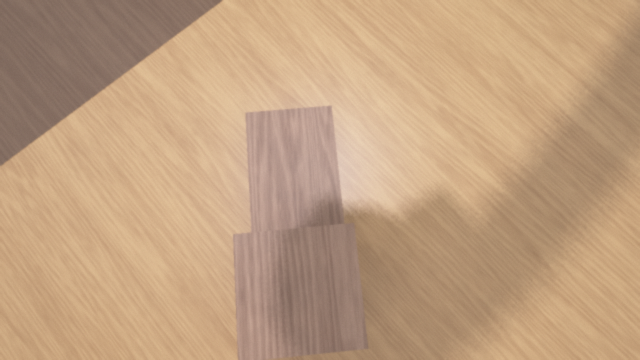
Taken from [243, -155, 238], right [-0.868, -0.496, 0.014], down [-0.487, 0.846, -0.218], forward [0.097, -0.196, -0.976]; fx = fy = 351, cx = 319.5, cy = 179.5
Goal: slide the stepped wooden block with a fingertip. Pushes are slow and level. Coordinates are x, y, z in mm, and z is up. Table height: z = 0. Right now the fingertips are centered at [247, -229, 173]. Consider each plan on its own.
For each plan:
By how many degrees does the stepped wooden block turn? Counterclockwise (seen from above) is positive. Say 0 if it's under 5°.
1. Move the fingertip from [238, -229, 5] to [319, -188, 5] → 41
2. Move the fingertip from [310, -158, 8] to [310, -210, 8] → -13
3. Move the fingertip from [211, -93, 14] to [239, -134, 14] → 0
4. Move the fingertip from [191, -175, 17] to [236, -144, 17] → -14
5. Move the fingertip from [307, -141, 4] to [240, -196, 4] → -55
